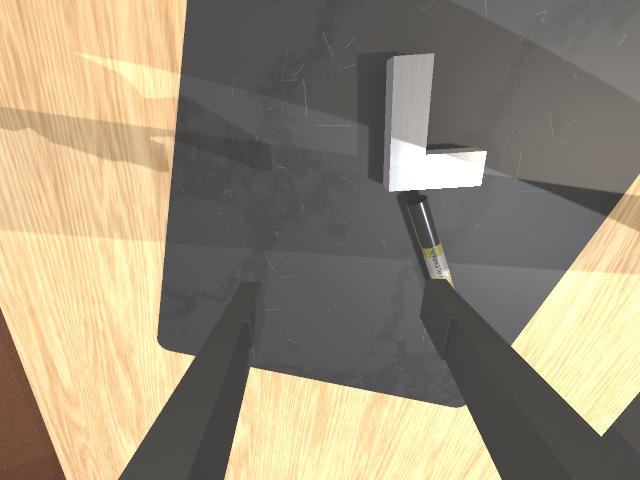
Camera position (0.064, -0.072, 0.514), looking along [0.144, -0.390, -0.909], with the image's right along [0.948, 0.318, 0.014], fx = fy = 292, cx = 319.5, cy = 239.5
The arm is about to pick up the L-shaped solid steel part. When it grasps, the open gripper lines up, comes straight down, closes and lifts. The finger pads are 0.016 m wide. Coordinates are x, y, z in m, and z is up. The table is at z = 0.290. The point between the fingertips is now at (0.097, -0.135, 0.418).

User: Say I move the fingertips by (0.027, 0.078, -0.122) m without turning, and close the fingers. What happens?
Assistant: It's held firmly, and lifts cleanly.

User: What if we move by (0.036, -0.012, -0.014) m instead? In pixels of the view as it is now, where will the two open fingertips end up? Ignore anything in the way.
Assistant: (335, 322) and (467, 320)

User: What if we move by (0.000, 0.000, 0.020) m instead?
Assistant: (254, 337) and (441, 334)

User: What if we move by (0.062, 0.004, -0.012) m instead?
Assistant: (400, 313) and (536, 310)

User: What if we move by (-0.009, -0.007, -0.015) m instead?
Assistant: (246, 287) and (386, 285)

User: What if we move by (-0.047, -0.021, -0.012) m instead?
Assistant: (152, 295) and (295, 293)

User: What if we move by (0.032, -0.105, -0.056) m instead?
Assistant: (284, 378) and (370, 377)

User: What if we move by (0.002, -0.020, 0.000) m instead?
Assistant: (256, 339) and (404, 337)

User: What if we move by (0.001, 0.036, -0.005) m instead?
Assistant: (294, 215) and (465, 213)
